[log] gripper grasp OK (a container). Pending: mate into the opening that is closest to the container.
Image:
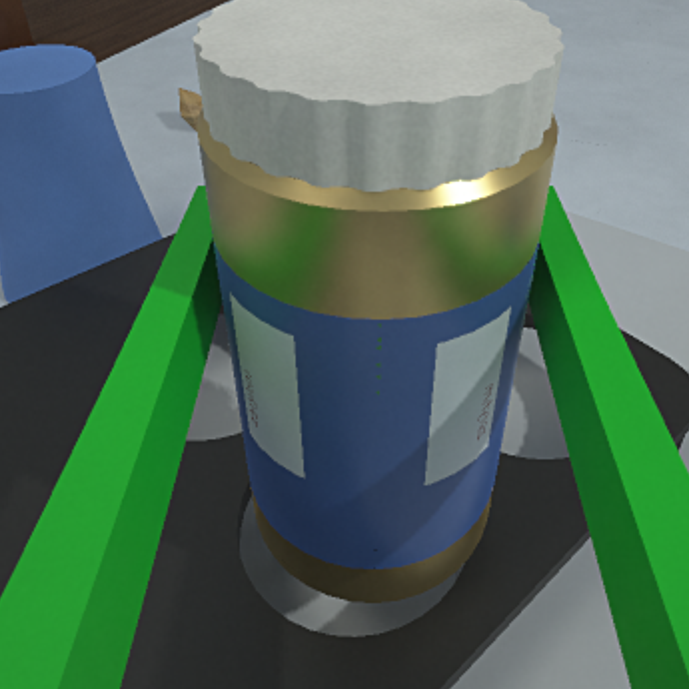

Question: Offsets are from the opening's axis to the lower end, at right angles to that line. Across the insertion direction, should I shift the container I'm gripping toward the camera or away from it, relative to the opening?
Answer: I should shift it toward the camera.
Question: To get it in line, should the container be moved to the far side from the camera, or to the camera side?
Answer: To the camera side, 1.4 mm.
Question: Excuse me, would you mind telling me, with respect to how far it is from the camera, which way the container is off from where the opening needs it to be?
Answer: Too far from the camera
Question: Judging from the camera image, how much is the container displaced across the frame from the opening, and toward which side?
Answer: 4.2 mm toward the right
